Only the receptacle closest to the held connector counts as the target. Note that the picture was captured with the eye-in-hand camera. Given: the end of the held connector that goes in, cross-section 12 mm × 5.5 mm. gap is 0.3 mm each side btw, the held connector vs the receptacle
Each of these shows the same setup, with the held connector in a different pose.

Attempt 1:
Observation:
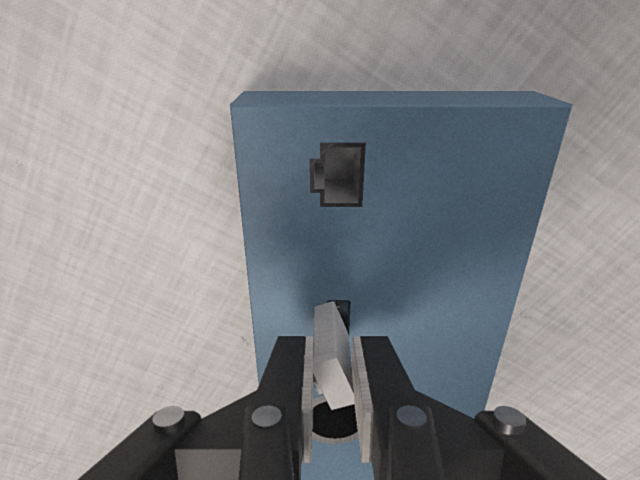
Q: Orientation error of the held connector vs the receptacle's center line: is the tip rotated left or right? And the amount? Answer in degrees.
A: 0 degrees
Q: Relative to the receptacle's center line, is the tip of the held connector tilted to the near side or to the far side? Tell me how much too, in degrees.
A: 2 degrees to the far side
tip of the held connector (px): (331, 321)
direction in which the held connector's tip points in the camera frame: [0.00, -0.44, 0.90]
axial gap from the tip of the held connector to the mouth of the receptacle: 0.4 mm

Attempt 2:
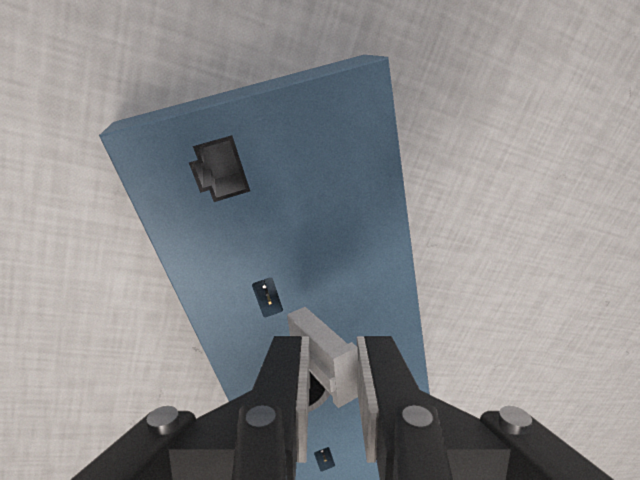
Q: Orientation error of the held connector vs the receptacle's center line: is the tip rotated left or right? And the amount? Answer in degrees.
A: 18 degrees left
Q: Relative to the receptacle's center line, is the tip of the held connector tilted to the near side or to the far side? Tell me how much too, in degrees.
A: 1 degree to the far side
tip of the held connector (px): (298, 329)
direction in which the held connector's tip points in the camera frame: [-0.53, -0.30, 0.79]
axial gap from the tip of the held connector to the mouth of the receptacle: 15.5 mm

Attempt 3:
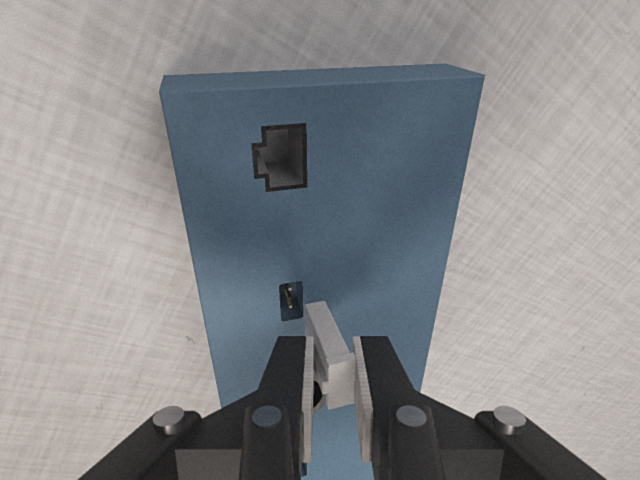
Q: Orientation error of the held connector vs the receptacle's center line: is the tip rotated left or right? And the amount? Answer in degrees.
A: 1 degree left
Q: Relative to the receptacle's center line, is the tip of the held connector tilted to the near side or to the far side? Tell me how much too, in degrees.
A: 2 degrees to the far side
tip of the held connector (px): (314, 320)
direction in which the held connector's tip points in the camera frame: [-0.28, -0.47, 0.84]
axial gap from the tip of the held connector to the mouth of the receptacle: 5.5 mm

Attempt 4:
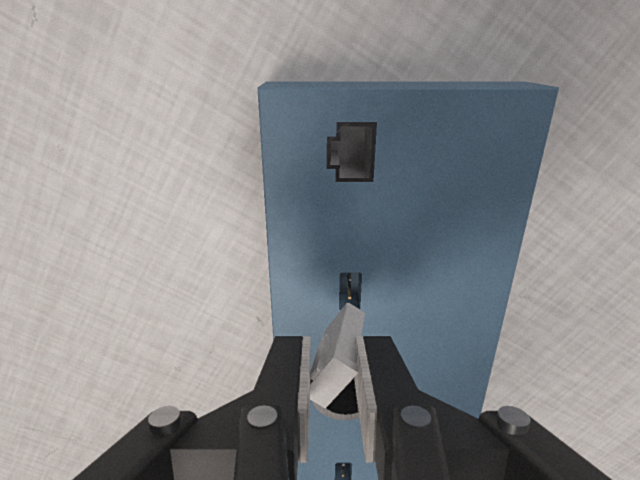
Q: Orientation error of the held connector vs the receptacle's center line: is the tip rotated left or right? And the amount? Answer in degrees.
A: 12 degrees right
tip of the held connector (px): (344, 322)
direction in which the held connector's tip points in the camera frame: [0.20, -0.43, 0.88]
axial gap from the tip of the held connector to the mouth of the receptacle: 10.8 mm
